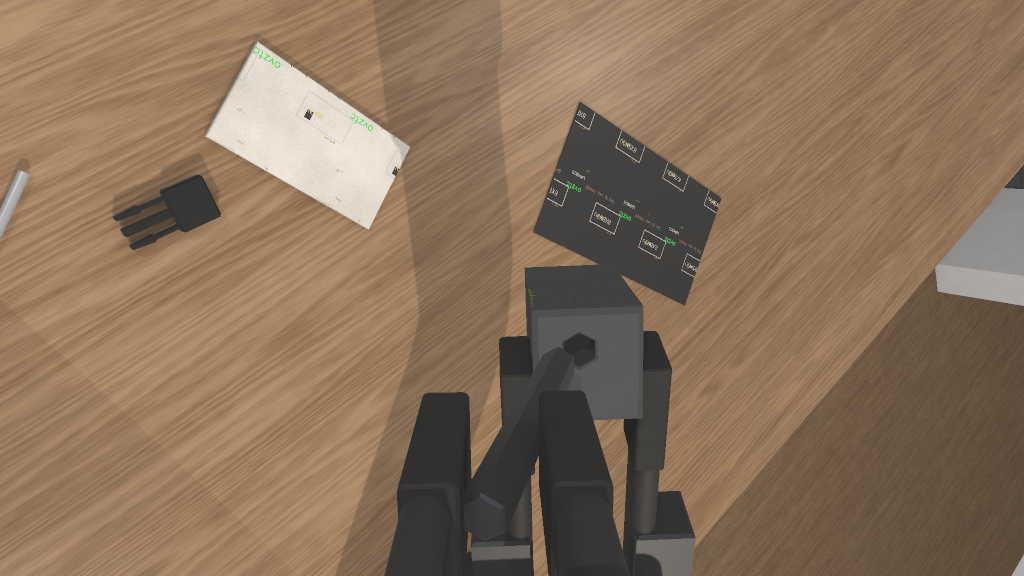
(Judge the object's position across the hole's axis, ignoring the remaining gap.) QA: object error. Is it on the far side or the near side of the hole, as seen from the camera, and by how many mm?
Near side, 2.3 mm

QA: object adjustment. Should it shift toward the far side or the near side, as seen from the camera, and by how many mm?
Far side, 2.3 mm

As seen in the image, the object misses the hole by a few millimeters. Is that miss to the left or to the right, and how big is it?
To the left, 5.4 mm

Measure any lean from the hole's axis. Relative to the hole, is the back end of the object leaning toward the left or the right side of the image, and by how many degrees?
Toward the left side, 15 degrees

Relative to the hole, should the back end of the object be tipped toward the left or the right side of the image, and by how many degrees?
Toward the right side, 15 degrees

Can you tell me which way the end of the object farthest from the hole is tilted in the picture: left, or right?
Left
